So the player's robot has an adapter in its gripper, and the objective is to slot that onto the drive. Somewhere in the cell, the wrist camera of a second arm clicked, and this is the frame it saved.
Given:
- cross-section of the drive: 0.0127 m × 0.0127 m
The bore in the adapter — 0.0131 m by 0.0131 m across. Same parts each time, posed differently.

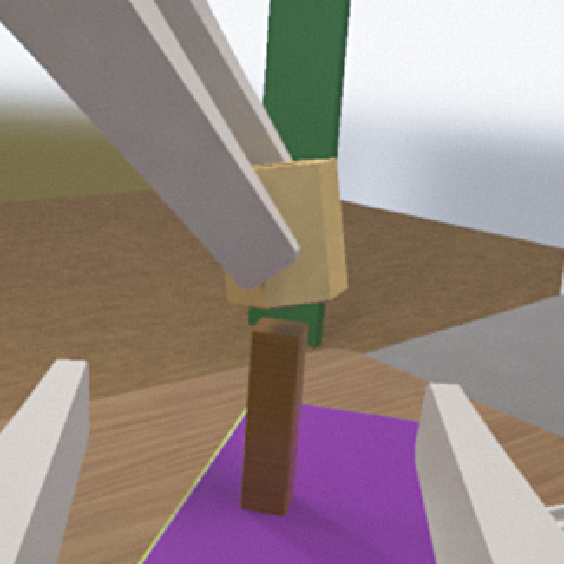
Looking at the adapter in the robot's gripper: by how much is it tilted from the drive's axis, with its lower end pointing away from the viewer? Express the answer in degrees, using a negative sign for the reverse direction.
-5
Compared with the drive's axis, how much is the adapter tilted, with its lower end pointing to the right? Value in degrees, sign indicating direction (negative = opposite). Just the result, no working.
10

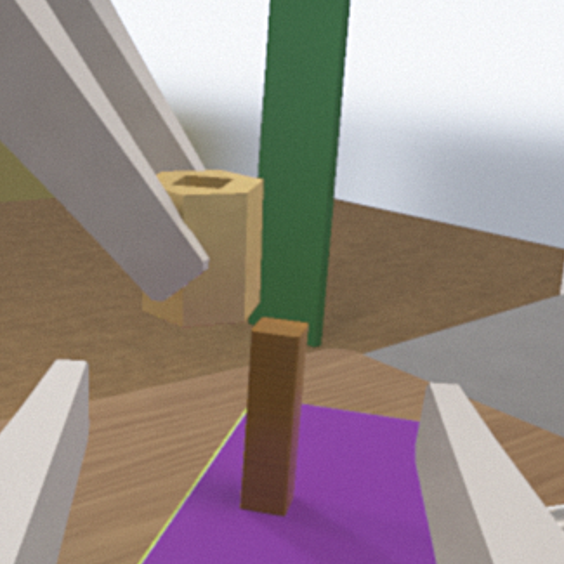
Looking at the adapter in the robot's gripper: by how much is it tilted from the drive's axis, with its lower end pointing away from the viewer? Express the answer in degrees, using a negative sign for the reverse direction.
3
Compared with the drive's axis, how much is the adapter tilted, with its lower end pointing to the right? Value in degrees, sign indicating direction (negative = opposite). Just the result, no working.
2

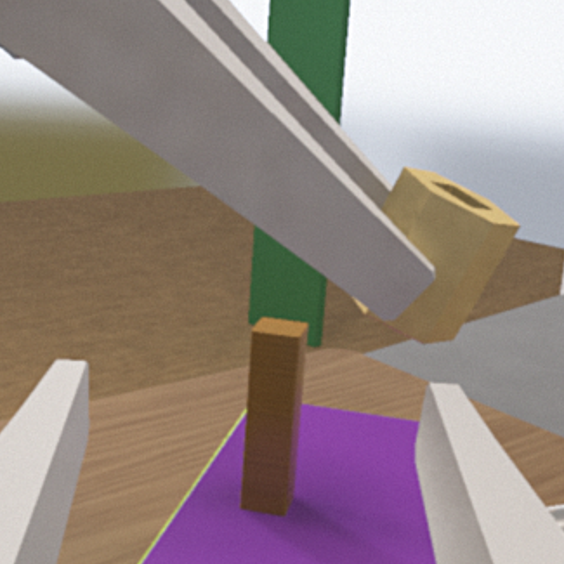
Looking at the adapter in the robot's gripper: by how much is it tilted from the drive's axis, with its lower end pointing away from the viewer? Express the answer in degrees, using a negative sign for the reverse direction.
4
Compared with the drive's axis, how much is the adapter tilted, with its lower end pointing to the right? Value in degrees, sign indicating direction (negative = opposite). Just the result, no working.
-22

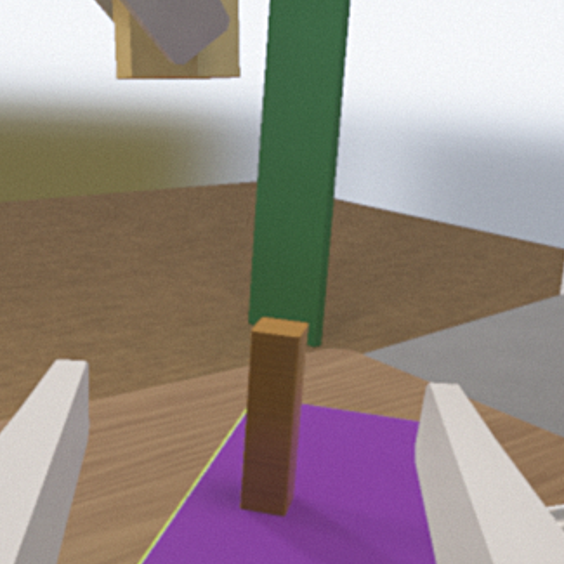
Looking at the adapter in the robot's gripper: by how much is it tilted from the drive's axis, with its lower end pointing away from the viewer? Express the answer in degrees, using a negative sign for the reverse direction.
-4
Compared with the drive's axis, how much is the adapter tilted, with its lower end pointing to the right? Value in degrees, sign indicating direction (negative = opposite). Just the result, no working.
5

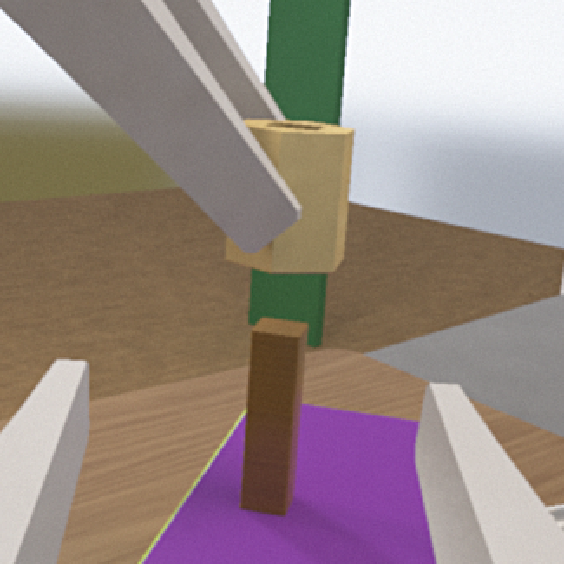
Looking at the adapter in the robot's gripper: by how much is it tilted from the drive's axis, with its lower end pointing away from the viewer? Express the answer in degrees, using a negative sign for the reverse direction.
0
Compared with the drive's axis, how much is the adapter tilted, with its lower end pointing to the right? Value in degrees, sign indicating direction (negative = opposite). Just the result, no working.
0

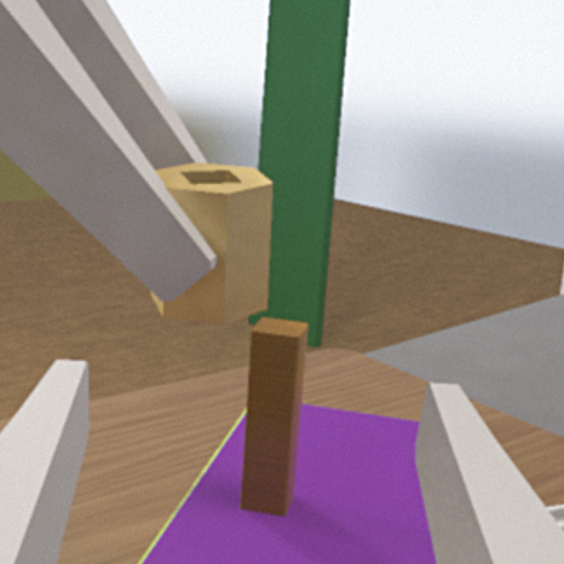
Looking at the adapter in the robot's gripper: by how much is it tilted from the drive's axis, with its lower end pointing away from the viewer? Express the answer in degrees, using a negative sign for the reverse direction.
6
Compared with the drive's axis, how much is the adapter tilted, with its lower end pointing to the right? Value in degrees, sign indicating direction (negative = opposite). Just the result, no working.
2

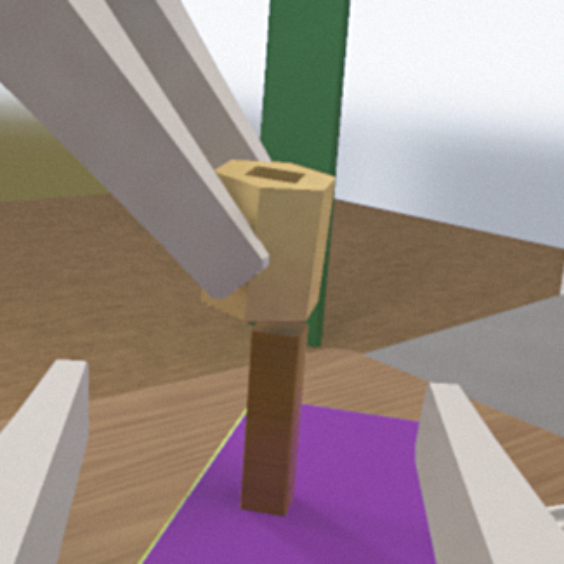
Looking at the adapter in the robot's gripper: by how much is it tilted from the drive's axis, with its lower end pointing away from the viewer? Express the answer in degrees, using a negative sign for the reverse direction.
4
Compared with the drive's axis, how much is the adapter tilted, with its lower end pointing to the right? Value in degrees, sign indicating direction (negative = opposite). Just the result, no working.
-3

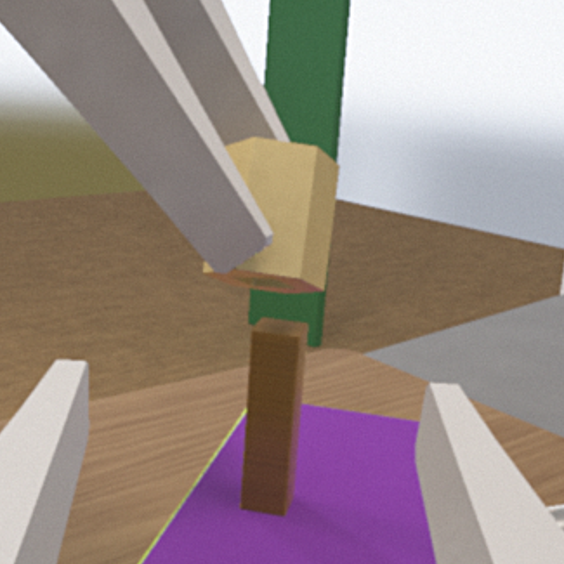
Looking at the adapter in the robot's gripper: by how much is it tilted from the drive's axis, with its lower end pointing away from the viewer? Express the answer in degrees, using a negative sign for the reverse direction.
-23
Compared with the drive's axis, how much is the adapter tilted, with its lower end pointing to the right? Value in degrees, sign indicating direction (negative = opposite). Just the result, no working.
-4
